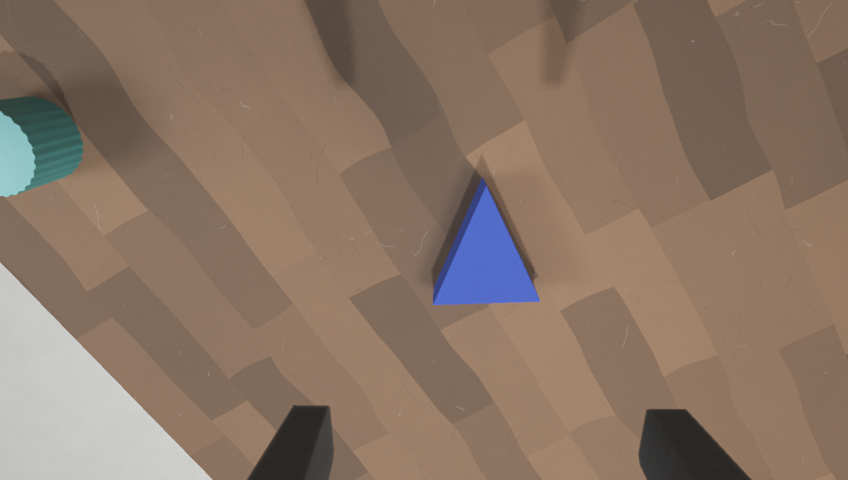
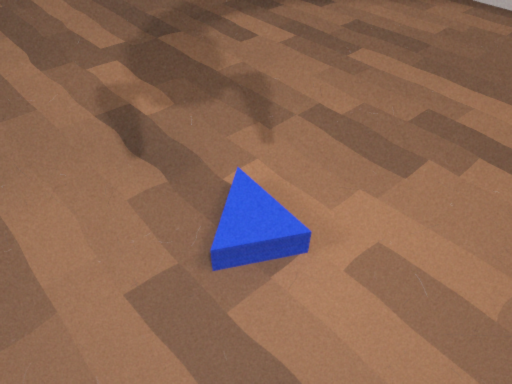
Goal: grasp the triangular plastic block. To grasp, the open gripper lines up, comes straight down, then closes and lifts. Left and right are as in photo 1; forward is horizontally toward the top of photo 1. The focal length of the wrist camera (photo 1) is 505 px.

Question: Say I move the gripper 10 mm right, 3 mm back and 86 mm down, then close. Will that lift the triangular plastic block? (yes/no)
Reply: no

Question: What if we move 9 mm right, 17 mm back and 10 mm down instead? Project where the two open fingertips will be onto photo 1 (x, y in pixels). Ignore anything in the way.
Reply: [384, 457] and [654, 461]

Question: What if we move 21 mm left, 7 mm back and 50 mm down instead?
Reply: [297, 330] and [504, 331]

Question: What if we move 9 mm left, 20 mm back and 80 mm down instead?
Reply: [353, 317] and [524, 318]

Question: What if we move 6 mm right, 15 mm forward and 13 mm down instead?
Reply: [368, 332] and [658, 334]

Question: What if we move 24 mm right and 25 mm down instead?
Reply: [449, 359] and [704, 361]
